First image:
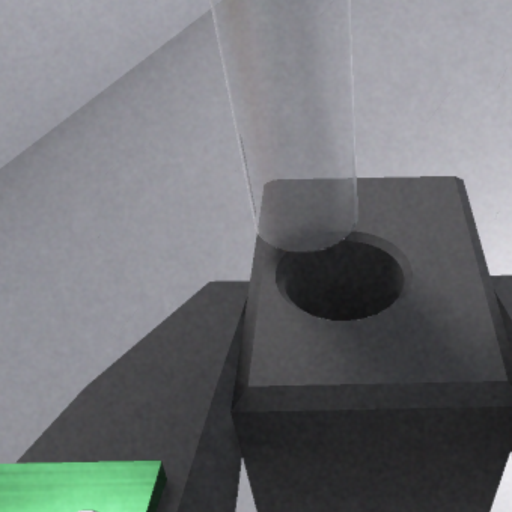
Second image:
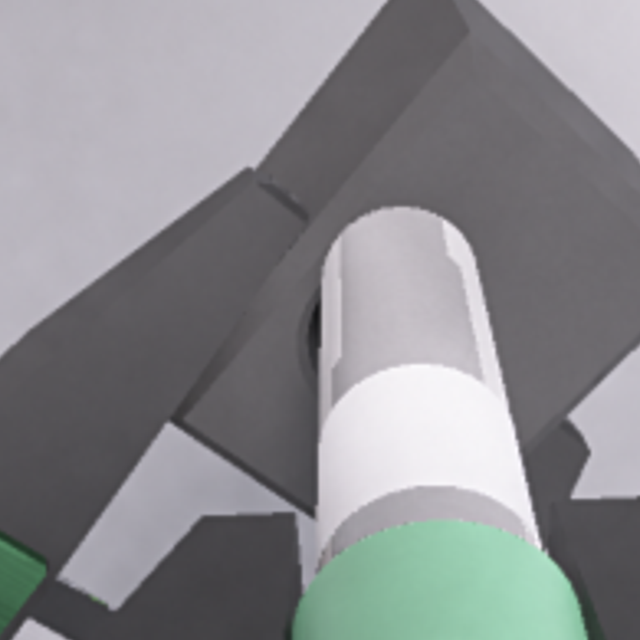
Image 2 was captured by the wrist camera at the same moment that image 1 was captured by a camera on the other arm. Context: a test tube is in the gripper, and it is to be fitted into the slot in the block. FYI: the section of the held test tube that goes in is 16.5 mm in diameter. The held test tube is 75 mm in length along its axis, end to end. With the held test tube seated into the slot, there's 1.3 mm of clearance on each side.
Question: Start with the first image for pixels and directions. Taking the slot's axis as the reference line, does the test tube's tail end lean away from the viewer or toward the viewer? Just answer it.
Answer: toward
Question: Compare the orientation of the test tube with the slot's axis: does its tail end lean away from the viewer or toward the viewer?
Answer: toward
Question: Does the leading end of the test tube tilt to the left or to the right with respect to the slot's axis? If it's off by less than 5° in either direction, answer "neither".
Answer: neither
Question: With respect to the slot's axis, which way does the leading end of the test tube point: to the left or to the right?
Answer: right
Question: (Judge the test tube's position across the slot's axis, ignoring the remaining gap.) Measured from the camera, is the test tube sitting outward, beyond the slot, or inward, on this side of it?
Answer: Outward
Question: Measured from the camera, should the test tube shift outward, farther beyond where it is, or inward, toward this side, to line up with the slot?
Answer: Inward
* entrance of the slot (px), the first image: x=343, y=272
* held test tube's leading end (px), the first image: x=306, y=222
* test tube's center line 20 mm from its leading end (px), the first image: x=292, y=103
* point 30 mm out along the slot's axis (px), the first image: x=339, y=82
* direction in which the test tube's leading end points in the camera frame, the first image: [0.04, 0.67, 0.74]
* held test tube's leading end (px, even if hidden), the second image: x=399, y=280
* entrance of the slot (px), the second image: x=391, y=344
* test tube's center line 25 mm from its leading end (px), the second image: x=410, y=389
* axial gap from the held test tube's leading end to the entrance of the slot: 4 mm
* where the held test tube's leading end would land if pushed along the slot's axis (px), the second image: x=396, y=265
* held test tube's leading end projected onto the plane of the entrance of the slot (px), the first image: x=308, y=244
